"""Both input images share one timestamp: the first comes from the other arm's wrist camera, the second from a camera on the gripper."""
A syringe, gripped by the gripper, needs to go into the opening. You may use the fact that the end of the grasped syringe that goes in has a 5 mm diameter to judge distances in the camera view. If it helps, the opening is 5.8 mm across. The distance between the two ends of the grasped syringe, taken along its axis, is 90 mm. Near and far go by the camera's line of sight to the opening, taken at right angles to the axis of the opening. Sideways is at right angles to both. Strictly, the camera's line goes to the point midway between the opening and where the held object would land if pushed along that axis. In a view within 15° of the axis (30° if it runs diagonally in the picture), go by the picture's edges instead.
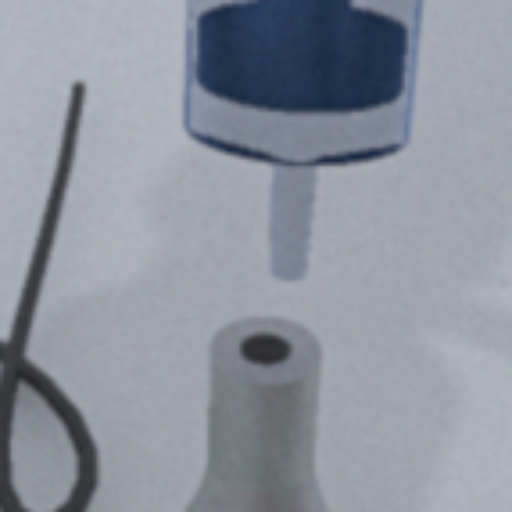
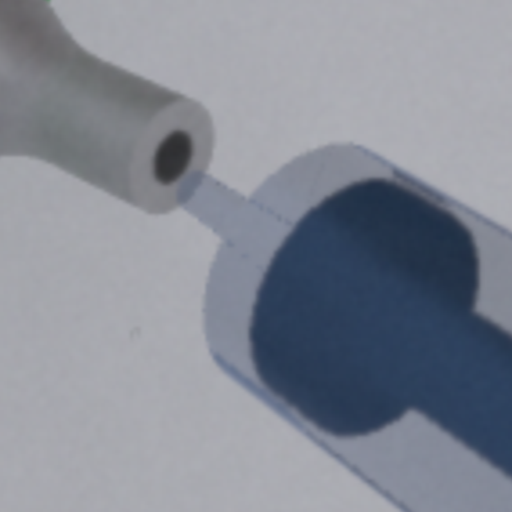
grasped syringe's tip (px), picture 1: [288, 273]
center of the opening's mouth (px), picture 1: [265, 349]
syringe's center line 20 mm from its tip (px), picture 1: [298, 96]
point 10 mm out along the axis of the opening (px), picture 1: [268, 271]
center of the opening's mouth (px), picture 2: [172, 157]
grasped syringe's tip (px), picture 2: [192, 189]
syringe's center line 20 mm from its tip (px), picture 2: [331, 283]
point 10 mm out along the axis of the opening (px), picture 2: [245, 191]
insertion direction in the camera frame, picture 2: [-0.70, -0.25, 0.67]
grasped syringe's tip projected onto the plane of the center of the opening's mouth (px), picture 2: [140, 164]
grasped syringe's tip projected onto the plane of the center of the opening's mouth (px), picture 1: [285, 327]

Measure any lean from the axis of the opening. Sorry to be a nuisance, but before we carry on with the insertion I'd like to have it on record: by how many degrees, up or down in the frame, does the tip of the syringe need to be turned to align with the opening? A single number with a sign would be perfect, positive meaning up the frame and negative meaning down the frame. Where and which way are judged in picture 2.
-6°

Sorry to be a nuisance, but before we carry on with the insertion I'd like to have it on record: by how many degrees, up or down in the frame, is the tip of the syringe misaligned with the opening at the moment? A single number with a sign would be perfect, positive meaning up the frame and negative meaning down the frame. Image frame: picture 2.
+6°

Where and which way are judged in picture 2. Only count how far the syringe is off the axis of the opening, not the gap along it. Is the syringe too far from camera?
No

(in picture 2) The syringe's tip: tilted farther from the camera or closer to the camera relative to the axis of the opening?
farther

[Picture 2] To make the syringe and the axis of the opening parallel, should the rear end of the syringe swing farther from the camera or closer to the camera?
farther

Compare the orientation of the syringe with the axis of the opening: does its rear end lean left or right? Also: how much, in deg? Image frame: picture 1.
1 degree right

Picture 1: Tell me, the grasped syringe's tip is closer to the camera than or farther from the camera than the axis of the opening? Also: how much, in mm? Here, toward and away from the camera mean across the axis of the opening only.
4.2 mm farther

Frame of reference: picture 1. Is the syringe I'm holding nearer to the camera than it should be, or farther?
It's farther than it should be.
